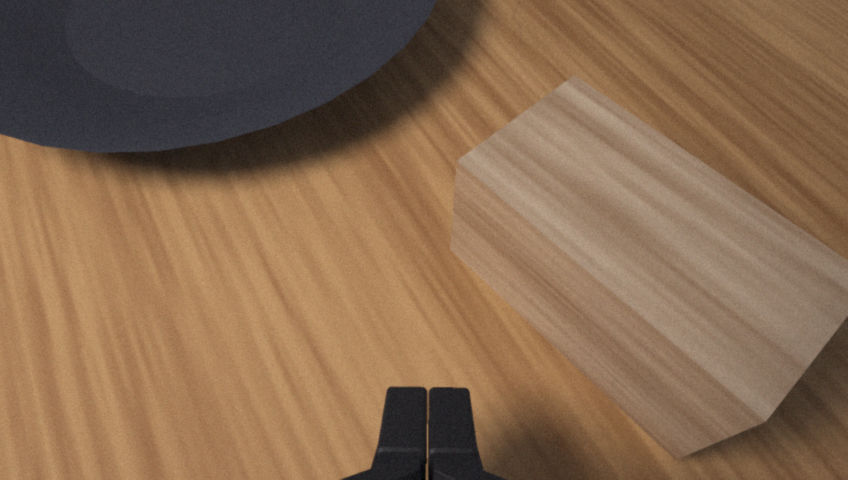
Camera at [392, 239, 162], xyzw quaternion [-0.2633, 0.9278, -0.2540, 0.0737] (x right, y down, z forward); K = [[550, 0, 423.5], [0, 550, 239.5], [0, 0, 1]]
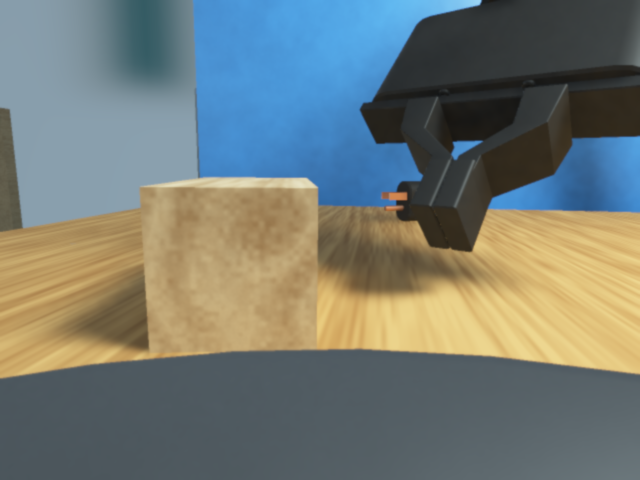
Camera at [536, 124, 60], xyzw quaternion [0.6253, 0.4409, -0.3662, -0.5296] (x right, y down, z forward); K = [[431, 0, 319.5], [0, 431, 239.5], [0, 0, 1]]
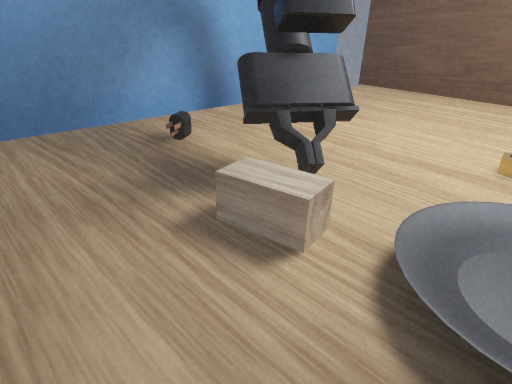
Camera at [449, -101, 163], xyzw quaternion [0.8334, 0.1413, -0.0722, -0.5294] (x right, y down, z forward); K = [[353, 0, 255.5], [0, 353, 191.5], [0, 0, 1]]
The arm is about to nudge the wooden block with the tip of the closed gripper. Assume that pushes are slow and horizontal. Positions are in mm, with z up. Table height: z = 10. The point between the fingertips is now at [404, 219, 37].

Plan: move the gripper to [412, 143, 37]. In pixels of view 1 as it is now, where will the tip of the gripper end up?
[545, 183]

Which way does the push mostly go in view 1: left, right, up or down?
up

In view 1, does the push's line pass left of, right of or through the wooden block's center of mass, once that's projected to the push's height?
Left of it

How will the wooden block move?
It slides, and turns clockwise by about 25° (seen from above).

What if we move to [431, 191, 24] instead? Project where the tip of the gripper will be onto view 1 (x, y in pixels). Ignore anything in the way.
[398, 303]

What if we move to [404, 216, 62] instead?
[441, 398]
